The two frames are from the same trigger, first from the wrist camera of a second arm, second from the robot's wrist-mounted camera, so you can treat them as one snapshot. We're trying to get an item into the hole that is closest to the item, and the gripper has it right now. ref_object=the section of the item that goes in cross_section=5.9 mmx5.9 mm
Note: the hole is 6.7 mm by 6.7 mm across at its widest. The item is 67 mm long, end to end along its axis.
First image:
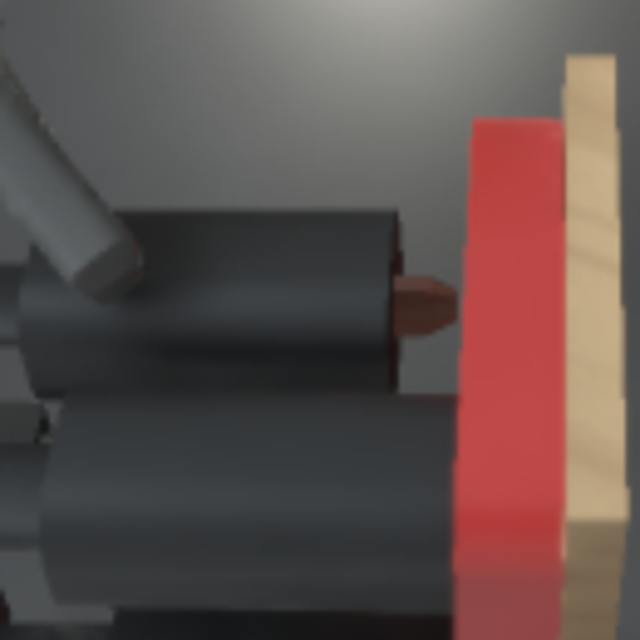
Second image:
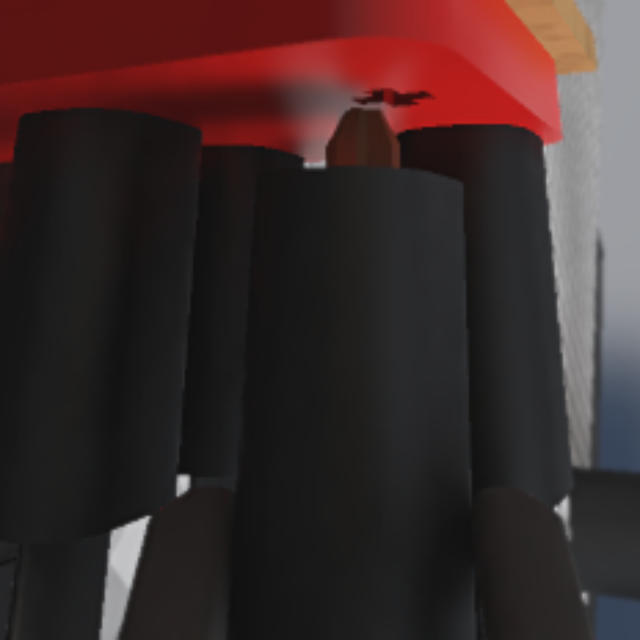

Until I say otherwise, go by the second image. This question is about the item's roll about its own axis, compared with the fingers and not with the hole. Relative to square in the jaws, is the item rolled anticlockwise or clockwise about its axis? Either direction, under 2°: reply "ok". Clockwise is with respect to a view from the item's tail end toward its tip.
Anticlockwise
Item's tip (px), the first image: (457, 306)
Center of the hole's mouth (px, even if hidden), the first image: (468, 296)
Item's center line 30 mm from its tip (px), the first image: (121, 304)
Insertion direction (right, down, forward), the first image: [1.00, 0.02, -0.01]
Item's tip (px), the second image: (363, 110)
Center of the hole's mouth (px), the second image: (392, 98)
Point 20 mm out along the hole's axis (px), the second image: (397, 371)
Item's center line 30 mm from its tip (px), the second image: (356, 551)
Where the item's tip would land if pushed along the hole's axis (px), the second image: (363, 98)
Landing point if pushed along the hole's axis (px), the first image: (468, 306)
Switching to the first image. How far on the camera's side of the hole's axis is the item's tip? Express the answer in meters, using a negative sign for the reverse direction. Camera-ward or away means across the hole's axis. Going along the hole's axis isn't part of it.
-0.0022
